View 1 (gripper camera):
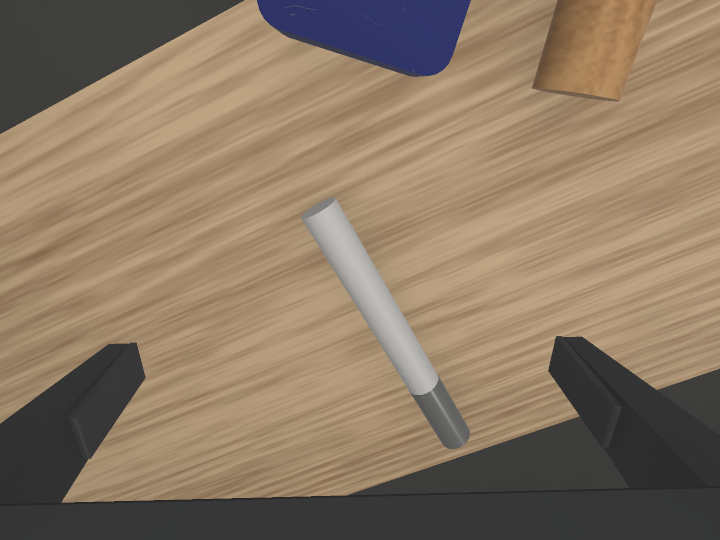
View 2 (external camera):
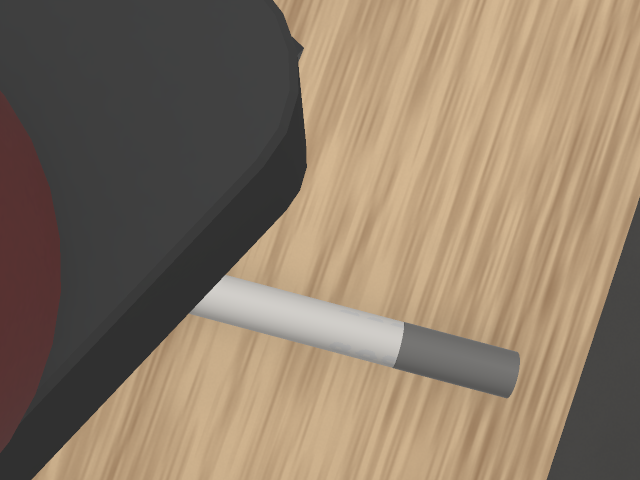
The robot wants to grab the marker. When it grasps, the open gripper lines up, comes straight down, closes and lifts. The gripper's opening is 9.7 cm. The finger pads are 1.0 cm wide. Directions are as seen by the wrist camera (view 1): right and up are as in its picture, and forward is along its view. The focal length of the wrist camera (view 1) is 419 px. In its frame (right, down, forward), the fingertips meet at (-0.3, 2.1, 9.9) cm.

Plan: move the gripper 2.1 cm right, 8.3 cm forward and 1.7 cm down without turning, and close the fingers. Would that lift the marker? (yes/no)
no

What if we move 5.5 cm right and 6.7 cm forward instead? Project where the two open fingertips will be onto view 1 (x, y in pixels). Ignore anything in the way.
(369, 323) and (612, 320)

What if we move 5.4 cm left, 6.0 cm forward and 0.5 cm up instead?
(79, 311) and (337, 308)

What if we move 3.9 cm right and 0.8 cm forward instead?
(314, 352) and (687, 346)

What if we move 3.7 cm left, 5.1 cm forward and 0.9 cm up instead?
(112, 302) and (384, 299)

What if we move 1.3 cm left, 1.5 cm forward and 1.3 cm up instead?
(123, 298) and (480, 294)

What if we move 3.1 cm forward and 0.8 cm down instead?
(193, 364) and (506, 359)

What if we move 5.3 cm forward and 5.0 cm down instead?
(218, 466) and (484, 459)

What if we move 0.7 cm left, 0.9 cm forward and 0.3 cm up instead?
(132, 339) and (508, 334)
